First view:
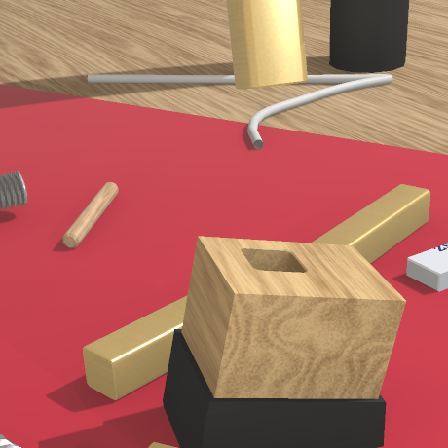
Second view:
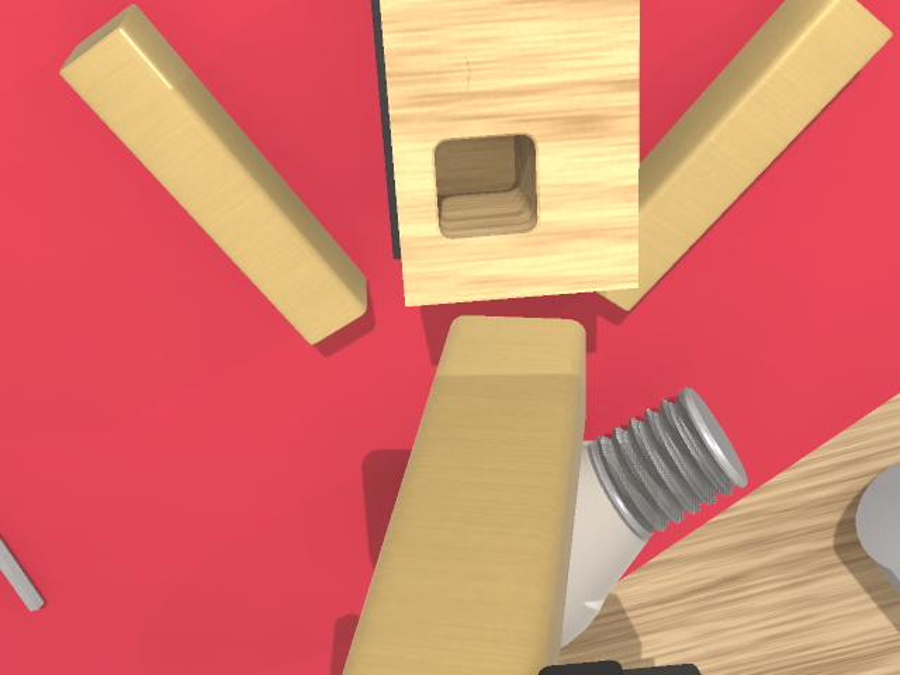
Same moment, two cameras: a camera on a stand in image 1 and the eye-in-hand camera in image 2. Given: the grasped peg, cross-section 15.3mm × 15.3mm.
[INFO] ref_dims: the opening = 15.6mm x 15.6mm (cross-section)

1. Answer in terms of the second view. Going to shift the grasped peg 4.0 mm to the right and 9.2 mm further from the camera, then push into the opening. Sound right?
Not yet. That move goes the wrong way. Tilt the grasped peg's rear end 17.5° to the right and 8.4° nearer to the camera, pivoting on its tip. Move the grasped peg 4.0 mm to the right and 9.2 mm nearer to the camera. Then guide it straight in.
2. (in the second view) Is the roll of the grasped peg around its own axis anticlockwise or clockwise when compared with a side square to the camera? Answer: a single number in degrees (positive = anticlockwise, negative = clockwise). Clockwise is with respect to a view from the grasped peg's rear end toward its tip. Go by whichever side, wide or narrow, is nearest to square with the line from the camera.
11.2
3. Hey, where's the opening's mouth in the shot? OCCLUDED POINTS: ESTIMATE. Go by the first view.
(273, 259)
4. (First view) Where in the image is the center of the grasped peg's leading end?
(271, 85)
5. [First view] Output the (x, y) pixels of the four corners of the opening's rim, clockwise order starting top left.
(239, 246), (290, 249), (308, 272), (255, 269)
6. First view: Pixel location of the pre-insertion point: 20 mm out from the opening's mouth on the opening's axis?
(287, 190)
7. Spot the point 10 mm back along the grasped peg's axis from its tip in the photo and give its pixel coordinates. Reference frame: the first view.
(267, 44)
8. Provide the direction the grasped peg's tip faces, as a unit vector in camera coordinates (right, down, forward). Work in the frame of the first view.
[0.11, 0.95, 0.29]
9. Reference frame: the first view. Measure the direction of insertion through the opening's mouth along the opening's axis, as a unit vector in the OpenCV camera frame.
[-0.17, 0.88, 0.45]
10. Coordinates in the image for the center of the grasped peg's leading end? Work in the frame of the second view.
(519, 370)
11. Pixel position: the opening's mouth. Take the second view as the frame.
(486, 188)
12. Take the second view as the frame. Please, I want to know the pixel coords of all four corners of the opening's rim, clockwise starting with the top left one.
(433, 142), (535, 134), (538, 232), (440, 240)
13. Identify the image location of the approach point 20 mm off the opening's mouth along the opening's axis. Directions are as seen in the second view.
(501, 223)
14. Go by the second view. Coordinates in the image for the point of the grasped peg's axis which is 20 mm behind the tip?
(495, 490)
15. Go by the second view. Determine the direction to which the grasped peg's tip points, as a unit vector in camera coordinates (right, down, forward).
[0.18, -0.57, 0.80]
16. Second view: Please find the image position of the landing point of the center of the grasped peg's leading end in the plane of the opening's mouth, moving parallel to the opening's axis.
(481, 250)
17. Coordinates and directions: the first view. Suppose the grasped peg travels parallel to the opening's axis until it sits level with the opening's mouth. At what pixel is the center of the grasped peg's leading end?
(238, 255)
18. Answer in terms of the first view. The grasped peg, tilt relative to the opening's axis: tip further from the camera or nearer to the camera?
Nearer
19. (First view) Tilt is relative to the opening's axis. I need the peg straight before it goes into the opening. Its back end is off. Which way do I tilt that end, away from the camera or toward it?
Toward the camera.
